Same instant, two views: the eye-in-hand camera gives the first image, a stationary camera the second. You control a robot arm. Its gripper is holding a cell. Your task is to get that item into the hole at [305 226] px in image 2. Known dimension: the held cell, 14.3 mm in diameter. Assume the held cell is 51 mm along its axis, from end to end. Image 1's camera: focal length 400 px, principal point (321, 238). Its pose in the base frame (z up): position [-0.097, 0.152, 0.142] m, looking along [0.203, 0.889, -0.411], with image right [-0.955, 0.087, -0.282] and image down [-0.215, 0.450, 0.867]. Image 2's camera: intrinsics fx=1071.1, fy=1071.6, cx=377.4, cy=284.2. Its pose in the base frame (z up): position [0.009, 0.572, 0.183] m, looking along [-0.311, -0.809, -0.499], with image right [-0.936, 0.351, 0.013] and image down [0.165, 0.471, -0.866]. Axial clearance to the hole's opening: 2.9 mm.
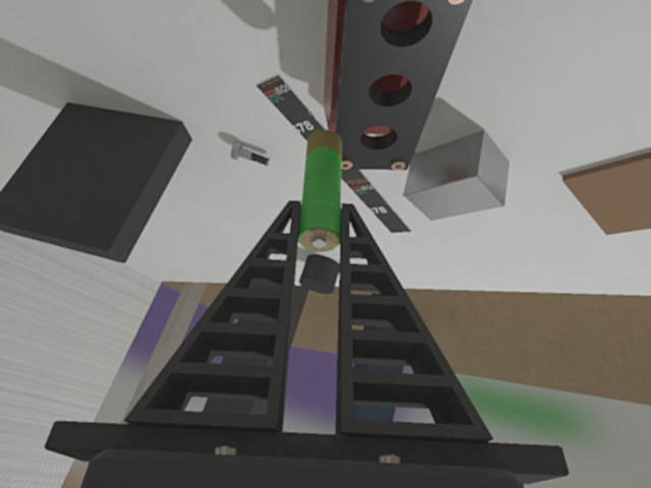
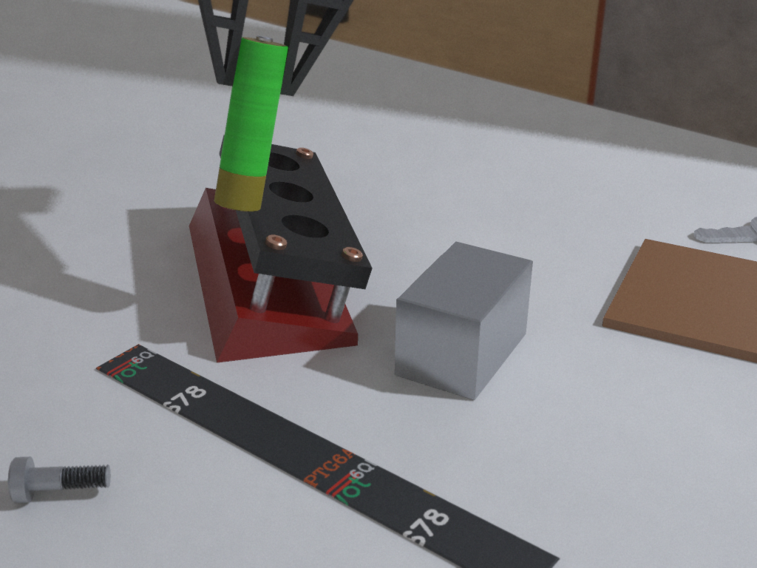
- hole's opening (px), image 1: (378, 138)
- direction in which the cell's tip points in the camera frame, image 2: [-0.19, 0.95, 0.26]
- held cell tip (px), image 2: (237, 205)
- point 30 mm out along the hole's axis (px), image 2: (330, 138)
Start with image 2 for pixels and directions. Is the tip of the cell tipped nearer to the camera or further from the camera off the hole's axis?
nearer
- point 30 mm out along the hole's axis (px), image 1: (383, 200)
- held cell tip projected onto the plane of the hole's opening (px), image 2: (235, 214)
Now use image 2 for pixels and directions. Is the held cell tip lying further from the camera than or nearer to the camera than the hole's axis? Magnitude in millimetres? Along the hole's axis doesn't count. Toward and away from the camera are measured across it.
nearer, 6 mm
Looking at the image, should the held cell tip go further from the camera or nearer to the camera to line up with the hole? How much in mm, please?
further, 6 mm
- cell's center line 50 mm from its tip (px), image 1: (319, 241)
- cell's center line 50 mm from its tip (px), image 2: (264, 41)
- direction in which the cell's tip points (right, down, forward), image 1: [0.04, -0.81, 0.59]
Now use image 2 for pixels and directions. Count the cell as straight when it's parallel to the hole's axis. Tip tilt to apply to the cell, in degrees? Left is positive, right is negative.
+5.3°
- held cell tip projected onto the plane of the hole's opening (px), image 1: (324, 137)
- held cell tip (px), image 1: (324, 142)
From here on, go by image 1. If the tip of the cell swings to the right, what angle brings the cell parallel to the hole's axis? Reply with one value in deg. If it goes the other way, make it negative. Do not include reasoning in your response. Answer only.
-1.1
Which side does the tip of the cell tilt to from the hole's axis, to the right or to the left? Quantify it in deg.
right, 1.1°
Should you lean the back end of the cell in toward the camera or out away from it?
away
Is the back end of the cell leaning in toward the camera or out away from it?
toward
